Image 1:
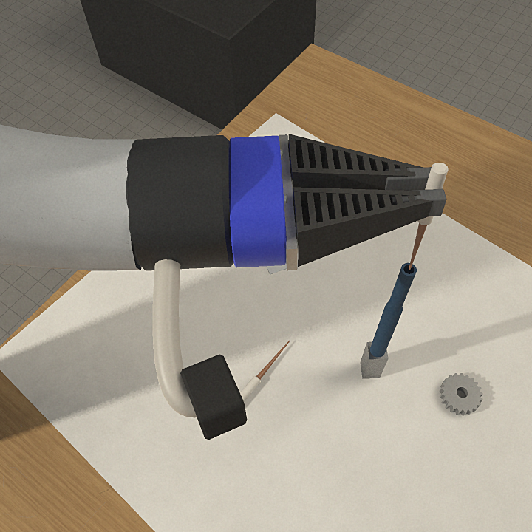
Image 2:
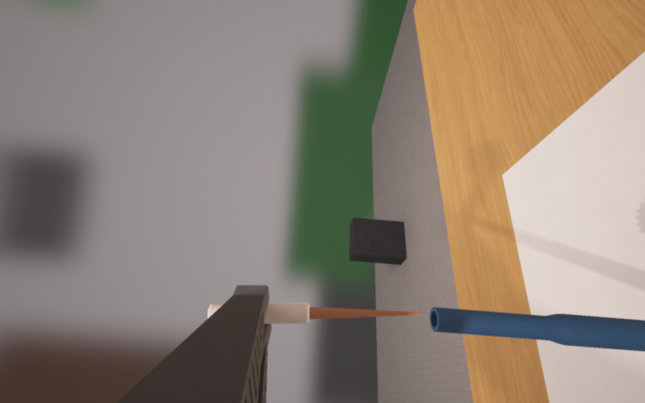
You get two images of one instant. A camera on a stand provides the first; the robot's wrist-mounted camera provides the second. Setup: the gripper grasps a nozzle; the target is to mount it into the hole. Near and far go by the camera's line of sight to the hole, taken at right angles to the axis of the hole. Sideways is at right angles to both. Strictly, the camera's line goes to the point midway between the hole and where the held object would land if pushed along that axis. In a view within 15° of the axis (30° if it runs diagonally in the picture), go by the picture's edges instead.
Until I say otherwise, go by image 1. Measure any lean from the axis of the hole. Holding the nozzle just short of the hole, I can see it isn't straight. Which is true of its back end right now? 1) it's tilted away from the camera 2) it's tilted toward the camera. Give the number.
1

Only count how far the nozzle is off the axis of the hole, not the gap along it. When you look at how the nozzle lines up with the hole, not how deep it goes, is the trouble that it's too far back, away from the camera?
No

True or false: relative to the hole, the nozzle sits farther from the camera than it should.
False

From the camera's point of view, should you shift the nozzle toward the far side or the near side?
The far side

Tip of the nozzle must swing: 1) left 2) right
1

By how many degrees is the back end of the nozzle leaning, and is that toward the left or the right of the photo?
2.7°, toward the left.
